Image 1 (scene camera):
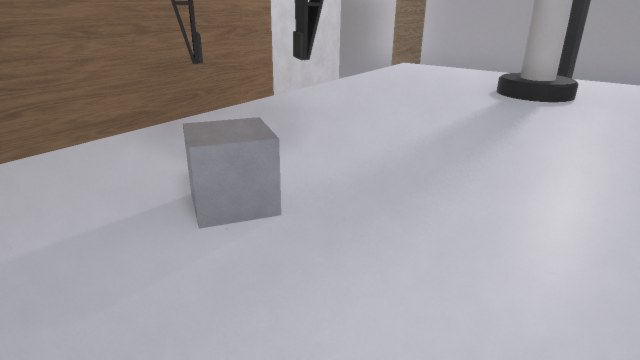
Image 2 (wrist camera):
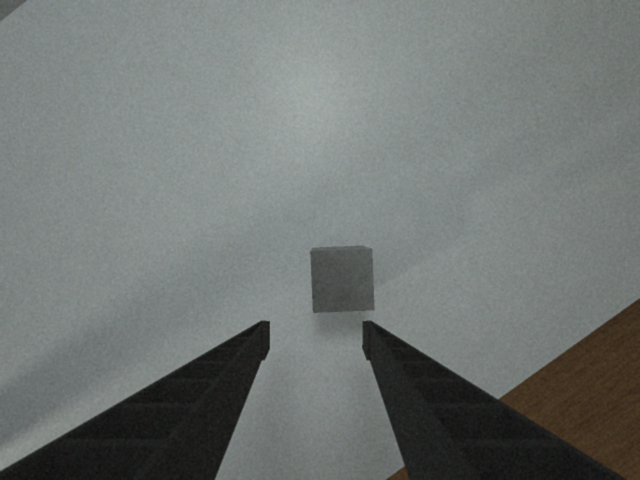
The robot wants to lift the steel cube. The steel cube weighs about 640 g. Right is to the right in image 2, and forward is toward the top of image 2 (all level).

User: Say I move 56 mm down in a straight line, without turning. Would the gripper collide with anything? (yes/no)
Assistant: yes
